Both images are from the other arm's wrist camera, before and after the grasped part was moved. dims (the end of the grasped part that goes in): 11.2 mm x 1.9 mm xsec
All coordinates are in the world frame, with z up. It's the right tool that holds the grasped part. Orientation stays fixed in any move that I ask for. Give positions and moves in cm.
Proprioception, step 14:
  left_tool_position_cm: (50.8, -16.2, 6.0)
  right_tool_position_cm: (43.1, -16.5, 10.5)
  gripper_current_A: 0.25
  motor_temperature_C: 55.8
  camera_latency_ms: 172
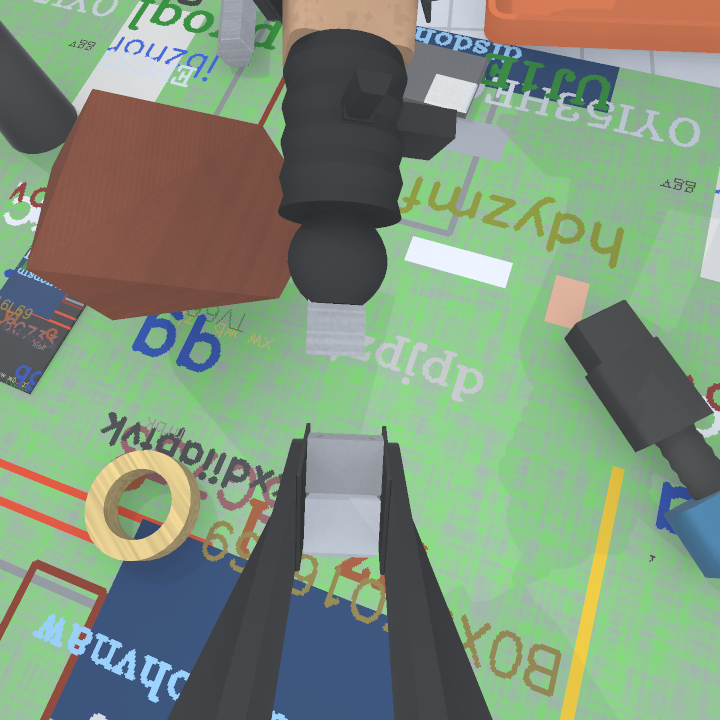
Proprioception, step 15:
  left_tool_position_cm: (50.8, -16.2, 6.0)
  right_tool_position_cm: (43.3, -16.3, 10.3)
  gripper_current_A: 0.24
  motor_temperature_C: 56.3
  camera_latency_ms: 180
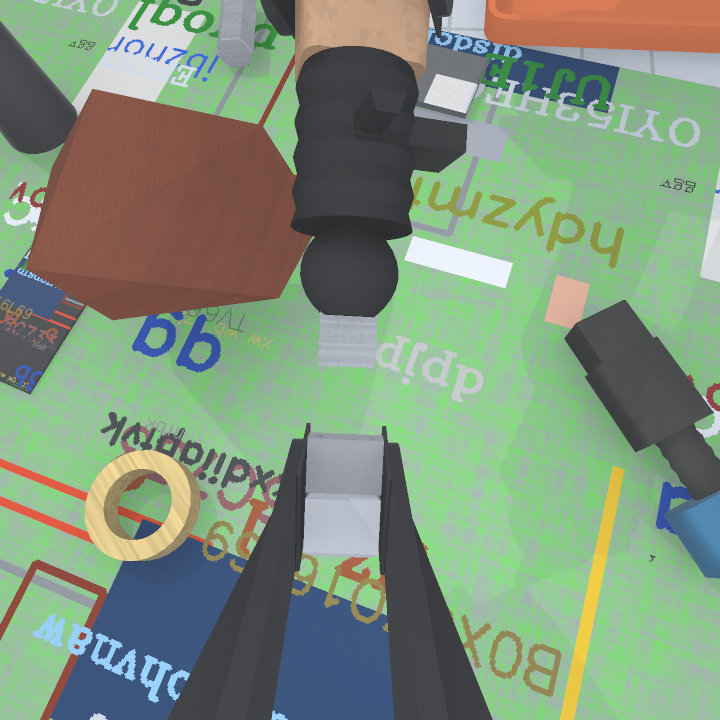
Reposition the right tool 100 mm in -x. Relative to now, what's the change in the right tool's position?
(-10.0, 0.0, 0.0)
